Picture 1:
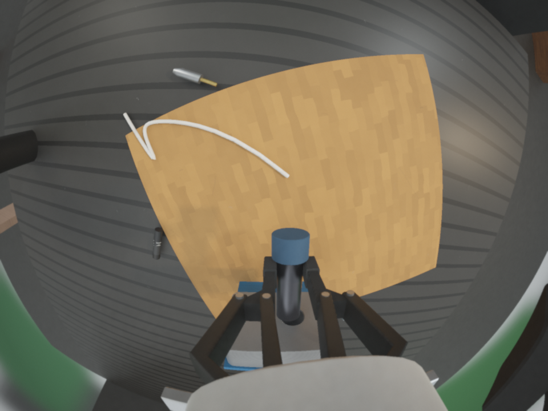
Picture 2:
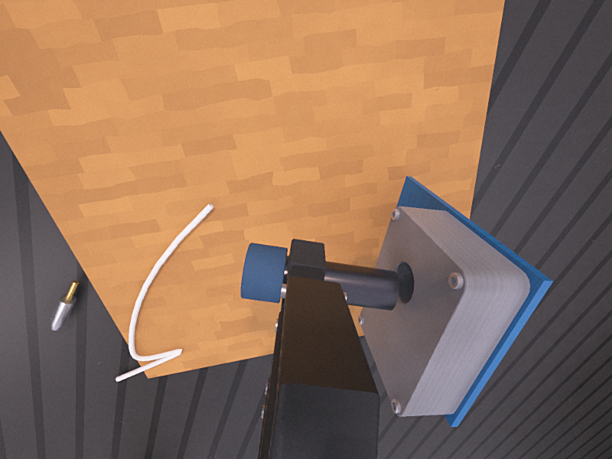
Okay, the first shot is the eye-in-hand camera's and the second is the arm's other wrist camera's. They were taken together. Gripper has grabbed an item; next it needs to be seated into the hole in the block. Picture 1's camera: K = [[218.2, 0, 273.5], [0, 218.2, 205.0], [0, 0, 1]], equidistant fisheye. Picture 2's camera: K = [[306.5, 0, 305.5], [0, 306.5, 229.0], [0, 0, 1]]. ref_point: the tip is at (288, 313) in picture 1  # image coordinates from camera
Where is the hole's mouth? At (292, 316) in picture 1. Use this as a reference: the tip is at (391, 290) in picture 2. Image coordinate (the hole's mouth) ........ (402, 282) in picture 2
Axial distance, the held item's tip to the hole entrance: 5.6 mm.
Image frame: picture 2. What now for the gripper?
Swing the item's back end 5° toward the bottom of the picture and 7° nearer to the camera, pivoting on its tip. Shift the item 4.3 mm toward the top of the picture and 1.4 mm nearer to the camera. Then push it straight in.

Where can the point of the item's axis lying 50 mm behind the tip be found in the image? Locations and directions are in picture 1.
(289, 265)

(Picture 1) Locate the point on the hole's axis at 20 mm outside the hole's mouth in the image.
(293, 301)

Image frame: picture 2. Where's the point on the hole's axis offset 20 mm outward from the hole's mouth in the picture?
(366, 280)

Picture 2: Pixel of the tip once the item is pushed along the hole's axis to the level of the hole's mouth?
(401, 290)

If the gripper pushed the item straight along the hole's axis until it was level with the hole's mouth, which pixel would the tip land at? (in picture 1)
(287, 317)

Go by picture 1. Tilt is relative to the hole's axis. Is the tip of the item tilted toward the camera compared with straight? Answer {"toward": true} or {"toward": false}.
{"toward": true}

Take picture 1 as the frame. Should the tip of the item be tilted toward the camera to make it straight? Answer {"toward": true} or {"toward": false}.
{"toward": false}
